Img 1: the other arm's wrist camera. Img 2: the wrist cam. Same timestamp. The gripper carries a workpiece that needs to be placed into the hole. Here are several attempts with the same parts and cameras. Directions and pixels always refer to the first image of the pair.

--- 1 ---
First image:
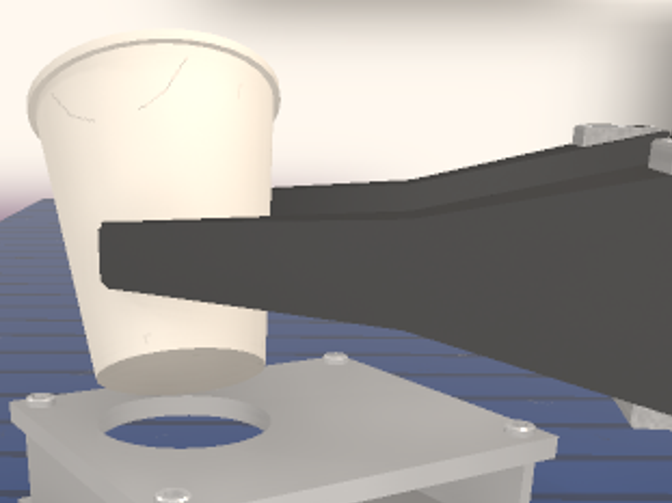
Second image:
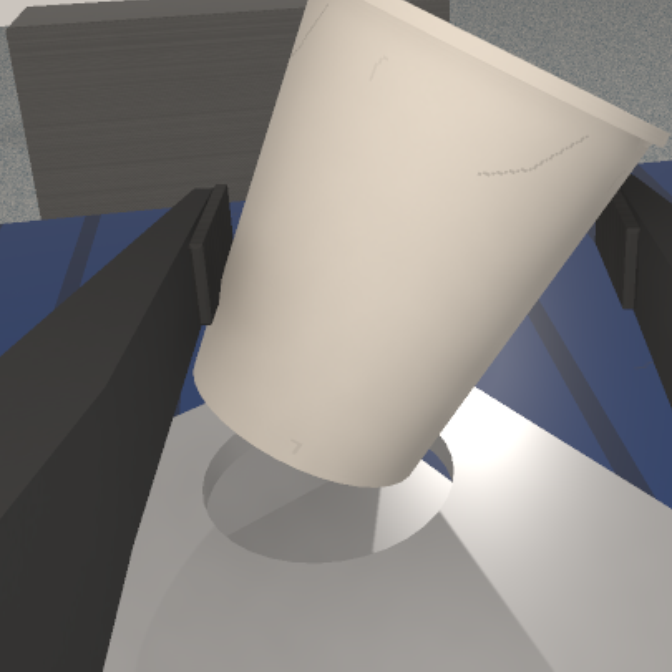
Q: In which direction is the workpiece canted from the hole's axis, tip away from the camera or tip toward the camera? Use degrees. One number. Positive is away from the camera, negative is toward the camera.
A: -30
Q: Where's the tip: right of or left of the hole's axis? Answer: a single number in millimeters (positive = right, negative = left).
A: -0.5
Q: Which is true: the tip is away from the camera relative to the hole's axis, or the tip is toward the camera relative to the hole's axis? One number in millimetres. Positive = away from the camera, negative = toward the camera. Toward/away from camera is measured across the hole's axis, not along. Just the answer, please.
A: -2.6
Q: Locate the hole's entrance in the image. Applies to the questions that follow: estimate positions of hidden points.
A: [184, 419]
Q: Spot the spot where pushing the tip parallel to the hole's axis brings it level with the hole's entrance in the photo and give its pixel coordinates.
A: [182, 423]

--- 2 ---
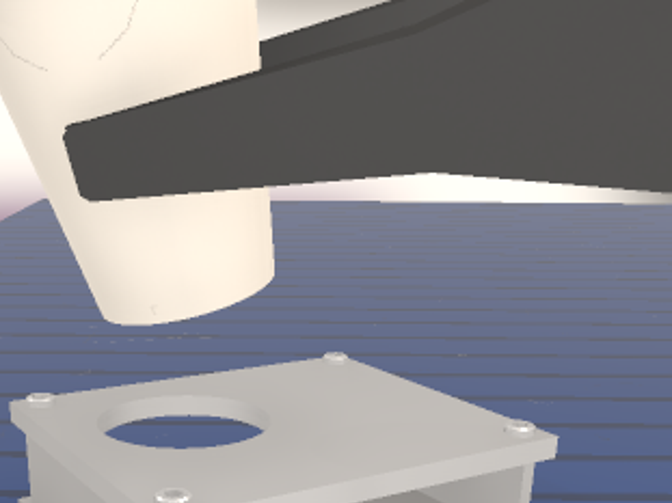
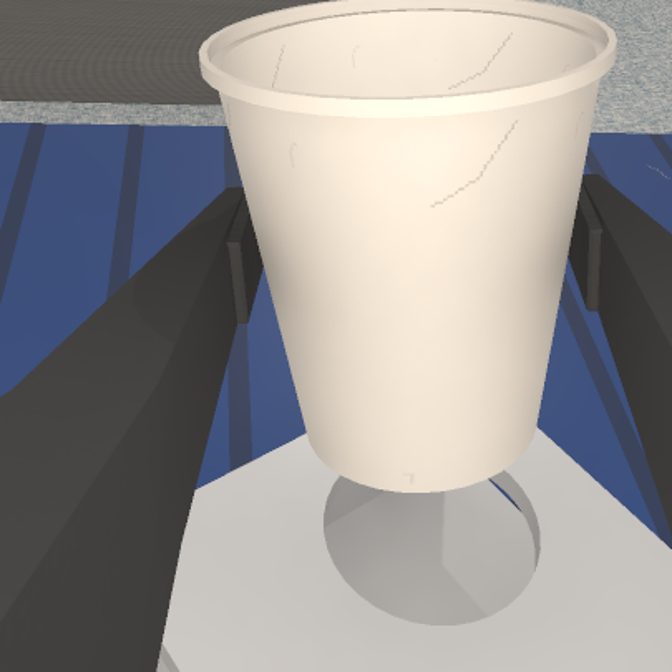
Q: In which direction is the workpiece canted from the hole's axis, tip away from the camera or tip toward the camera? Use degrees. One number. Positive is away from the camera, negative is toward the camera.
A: 6
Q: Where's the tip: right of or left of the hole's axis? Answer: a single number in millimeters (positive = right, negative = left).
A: 1.2
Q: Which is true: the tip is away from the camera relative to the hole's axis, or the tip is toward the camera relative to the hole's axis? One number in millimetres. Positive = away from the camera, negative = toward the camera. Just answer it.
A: -5.9
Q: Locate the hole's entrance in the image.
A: [184, 419]
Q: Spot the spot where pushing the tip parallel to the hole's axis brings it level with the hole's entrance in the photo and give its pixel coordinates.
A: [190, 428]

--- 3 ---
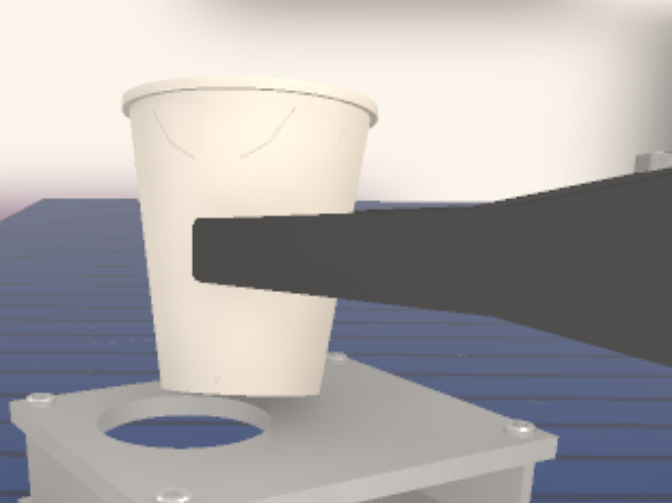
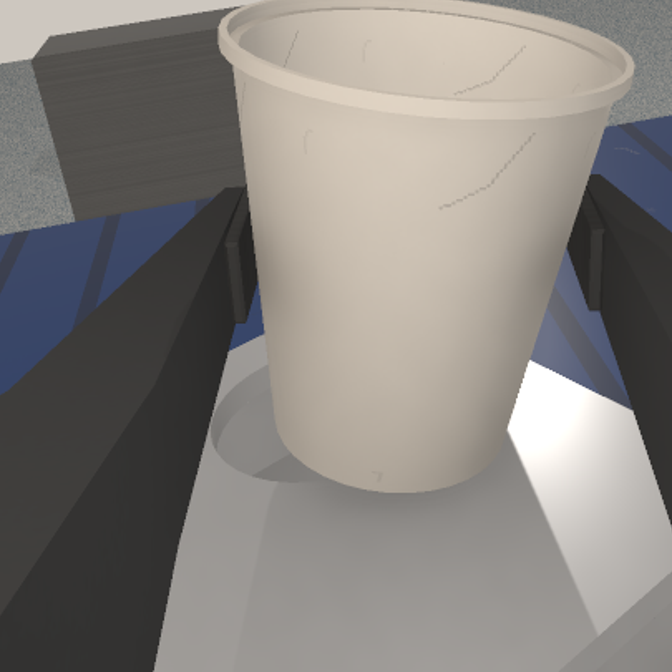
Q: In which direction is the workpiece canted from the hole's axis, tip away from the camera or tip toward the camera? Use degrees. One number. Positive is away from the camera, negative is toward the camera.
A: -12
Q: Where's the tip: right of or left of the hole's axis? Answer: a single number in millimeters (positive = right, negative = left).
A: 12.2
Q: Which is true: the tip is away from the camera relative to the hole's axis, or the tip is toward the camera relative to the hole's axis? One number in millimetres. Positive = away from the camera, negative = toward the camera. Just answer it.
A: 9.5
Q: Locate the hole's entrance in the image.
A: [184, 419]
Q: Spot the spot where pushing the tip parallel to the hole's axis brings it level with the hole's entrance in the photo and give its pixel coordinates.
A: [240, 406]

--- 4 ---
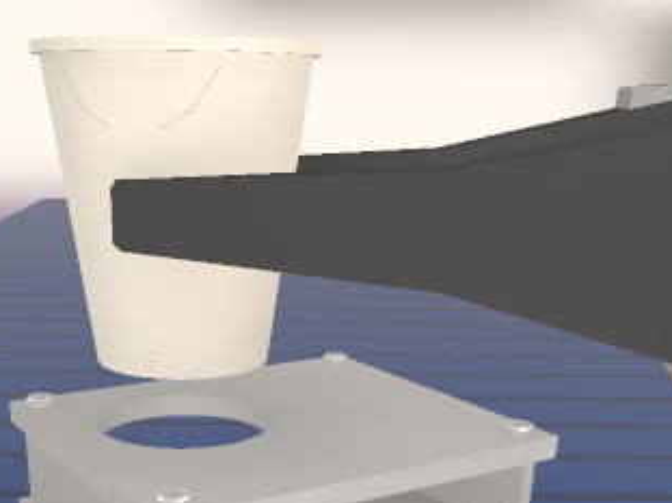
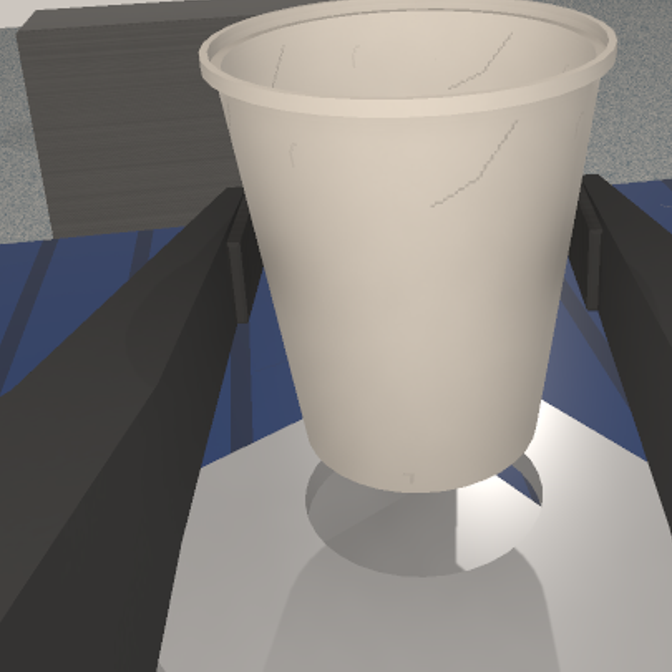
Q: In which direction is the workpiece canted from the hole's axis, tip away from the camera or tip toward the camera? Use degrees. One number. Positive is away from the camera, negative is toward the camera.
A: 0
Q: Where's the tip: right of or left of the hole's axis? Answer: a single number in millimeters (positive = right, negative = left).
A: 0.0
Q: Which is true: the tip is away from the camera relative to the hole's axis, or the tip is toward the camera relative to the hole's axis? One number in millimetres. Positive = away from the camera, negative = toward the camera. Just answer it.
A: 0.0
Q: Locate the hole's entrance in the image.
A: [184, 419]
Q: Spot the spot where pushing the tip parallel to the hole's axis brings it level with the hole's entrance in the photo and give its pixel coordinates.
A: [184, 419]

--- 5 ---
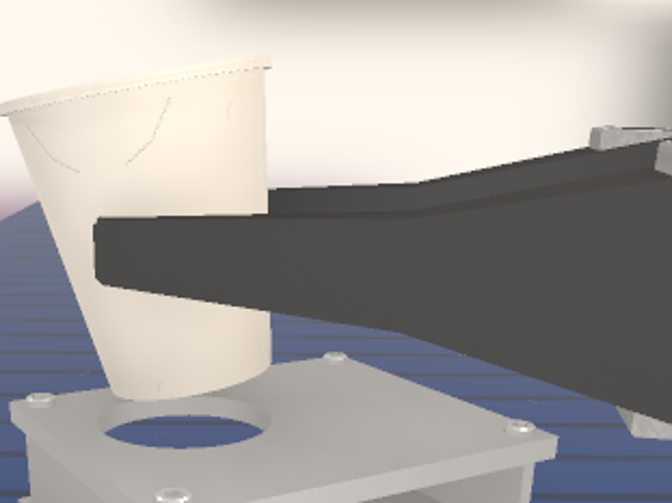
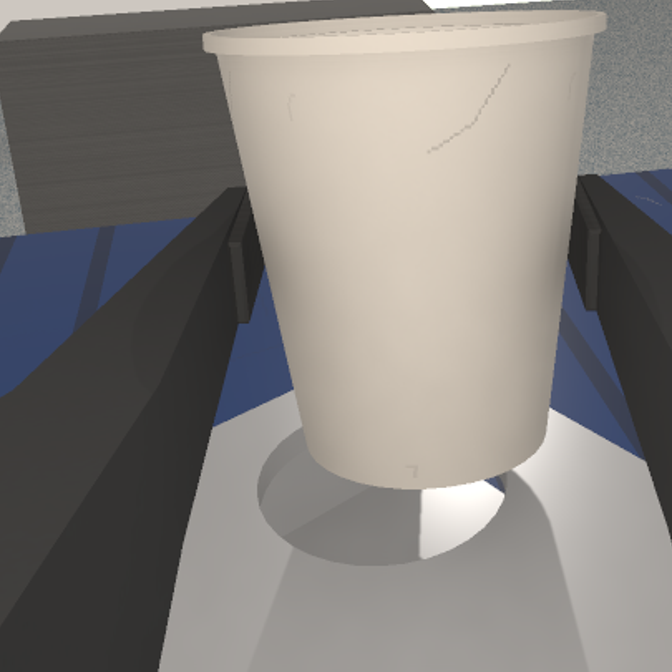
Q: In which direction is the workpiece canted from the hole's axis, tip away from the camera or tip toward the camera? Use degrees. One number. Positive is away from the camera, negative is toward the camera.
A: -1
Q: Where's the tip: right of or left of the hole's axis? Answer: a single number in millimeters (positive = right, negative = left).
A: 1.7
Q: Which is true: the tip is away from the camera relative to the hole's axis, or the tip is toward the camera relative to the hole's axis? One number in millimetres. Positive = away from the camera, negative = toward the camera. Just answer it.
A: 6.5
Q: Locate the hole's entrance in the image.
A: [184, 419]
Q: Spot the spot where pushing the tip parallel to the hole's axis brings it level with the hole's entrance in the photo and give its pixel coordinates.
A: [192, 410]

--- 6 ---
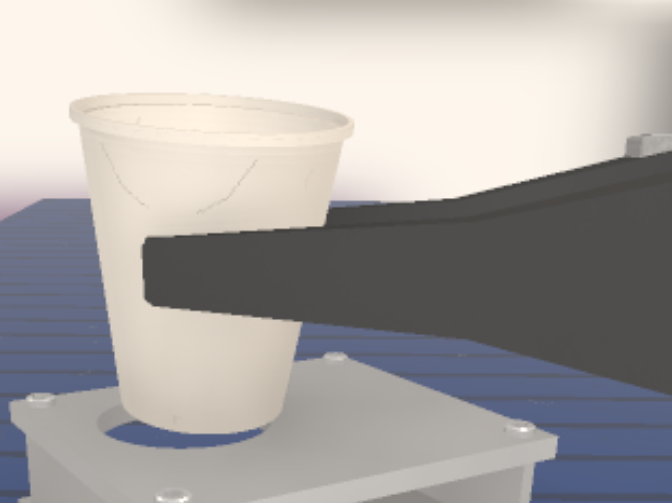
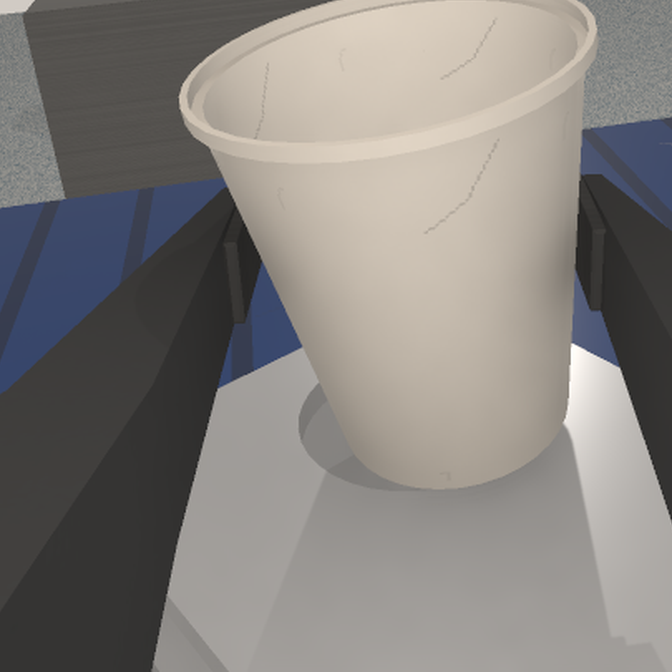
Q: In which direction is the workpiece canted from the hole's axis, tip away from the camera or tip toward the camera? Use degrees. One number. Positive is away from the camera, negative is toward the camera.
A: 6
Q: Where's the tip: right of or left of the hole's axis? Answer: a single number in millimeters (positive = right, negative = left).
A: 4.0
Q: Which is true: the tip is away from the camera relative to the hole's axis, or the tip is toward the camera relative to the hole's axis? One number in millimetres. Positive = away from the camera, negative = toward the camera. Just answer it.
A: 5.6
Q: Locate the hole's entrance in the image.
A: [184, 419]
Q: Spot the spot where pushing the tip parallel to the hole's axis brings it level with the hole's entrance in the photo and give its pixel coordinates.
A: [202, 411]
